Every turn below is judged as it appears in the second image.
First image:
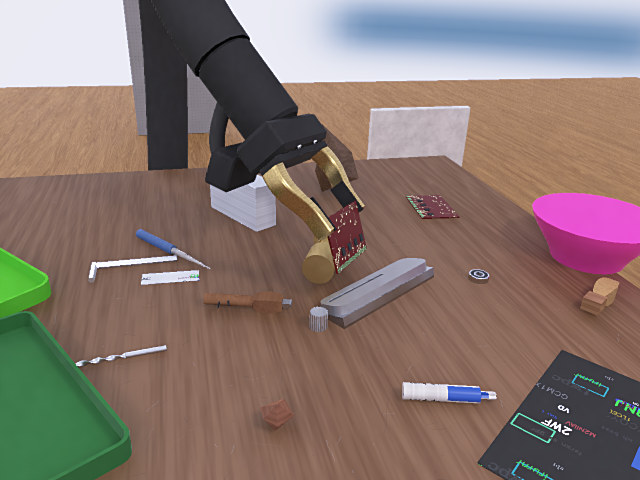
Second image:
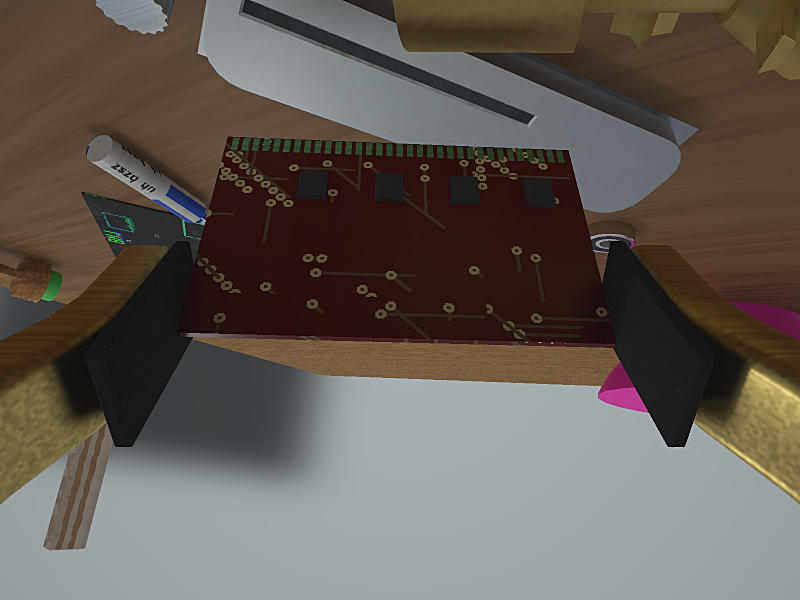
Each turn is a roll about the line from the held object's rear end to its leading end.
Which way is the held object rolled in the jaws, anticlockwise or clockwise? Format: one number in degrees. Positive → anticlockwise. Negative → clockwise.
-3
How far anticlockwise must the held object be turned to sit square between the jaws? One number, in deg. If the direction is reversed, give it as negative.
3
